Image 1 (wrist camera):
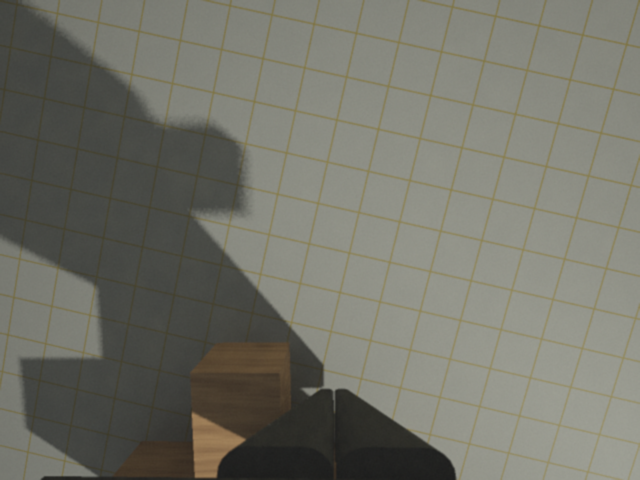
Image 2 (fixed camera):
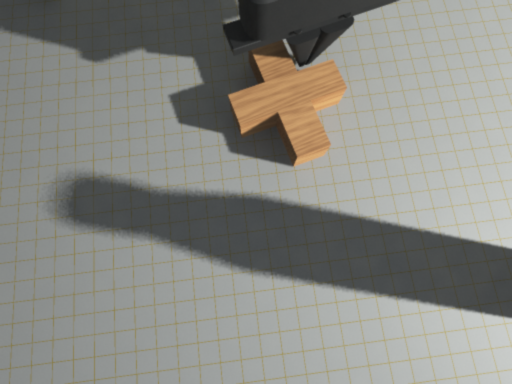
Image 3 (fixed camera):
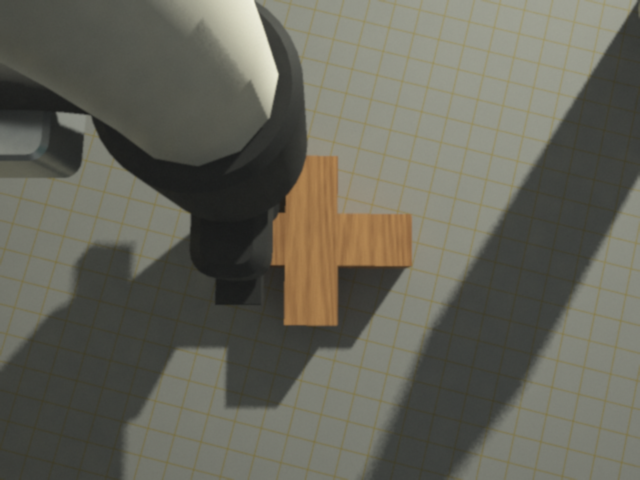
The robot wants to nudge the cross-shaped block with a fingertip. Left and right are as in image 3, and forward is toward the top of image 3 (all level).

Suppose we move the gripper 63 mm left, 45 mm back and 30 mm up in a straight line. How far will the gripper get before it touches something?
About 7 mm
